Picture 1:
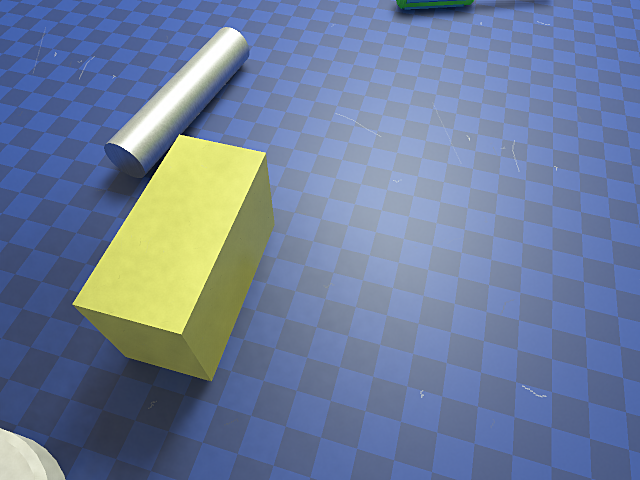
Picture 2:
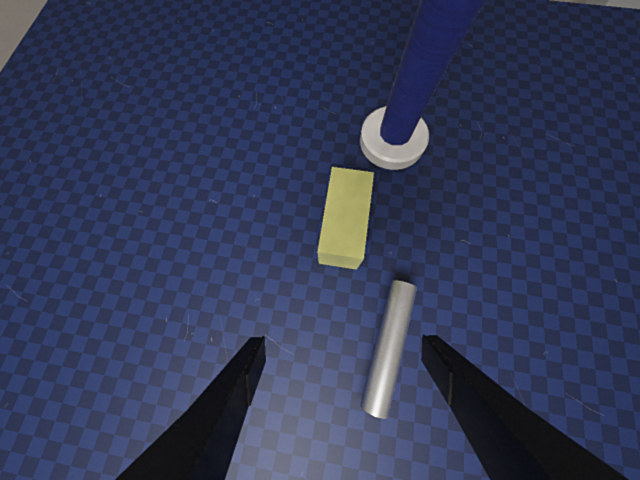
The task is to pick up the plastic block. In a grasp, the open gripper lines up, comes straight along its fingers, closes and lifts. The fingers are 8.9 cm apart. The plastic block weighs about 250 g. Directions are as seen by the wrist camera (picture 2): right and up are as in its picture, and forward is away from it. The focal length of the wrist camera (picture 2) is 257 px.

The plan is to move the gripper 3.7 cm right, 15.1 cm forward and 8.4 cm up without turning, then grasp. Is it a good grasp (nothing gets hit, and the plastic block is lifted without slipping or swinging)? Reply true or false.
false

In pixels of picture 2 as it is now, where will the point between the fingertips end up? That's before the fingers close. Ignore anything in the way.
[362, 220]

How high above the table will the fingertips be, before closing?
3.0 cm

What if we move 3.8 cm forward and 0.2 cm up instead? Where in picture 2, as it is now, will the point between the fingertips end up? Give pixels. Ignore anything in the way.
[338, 322]

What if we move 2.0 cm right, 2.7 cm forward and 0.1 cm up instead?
[369, 329]

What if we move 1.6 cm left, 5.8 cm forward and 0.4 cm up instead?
[316, 311]
